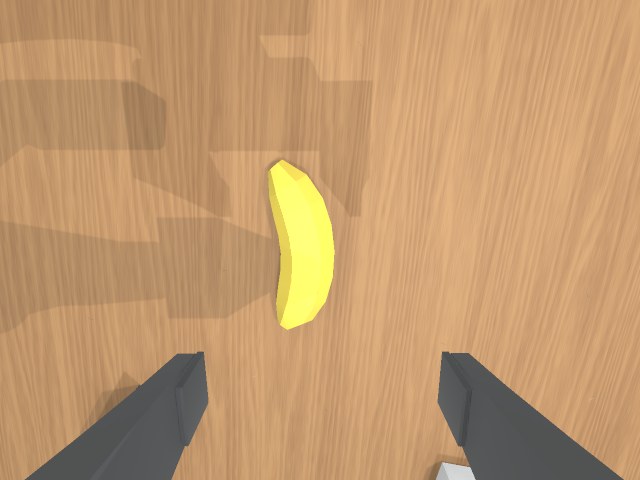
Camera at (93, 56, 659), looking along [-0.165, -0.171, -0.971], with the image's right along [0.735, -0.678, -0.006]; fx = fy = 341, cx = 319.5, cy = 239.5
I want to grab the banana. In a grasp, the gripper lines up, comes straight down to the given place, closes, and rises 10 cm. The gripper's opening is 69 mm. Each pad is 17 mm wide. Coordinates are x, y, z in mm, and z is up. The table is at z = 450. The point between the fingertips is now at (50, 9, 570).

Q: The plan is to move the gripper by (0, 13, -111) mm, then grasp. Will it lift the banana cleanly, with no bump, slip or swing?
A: Yes.

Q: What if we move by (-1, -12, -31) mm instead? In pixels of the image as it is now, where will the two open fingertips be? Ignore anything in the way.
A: (252, 349) and (429, 349)

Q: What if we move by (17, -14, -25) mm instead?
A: (288, 331) and (476, 331)
